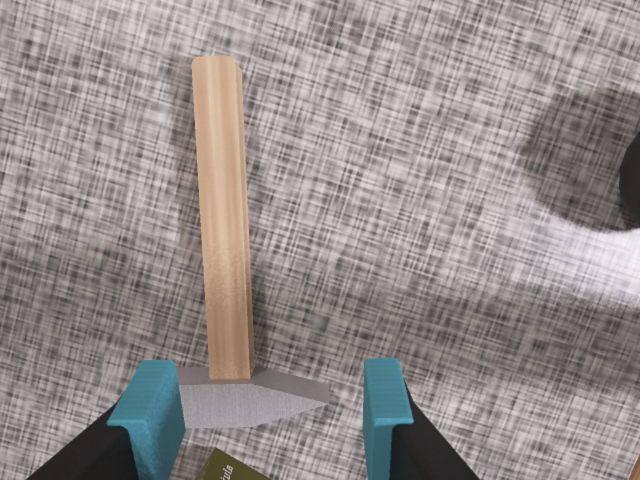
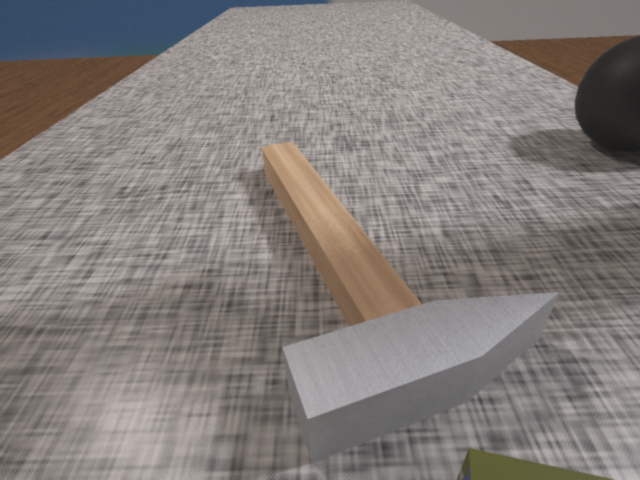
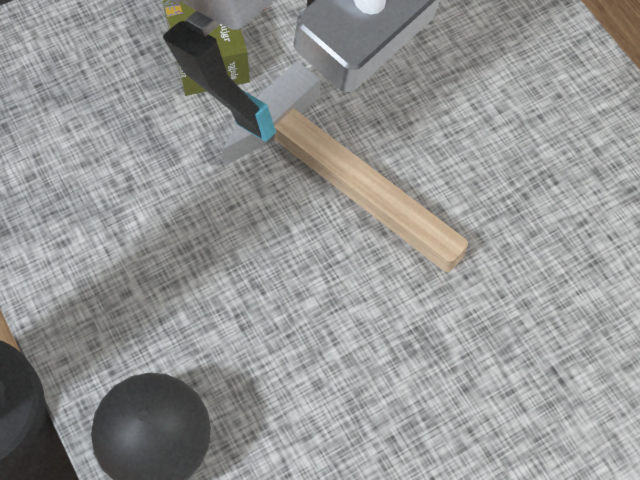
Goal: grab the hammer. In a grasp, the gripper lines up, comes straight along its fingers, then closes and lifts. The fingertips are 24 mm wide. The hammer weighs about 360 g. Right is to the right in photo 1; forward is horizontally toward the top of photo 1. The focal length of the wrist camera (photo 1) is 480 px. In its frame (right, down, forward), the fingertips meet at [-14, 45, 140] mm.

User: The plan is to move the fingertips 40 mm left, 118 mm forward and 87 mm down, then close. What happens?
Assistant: The fingers miss it, and close on air.
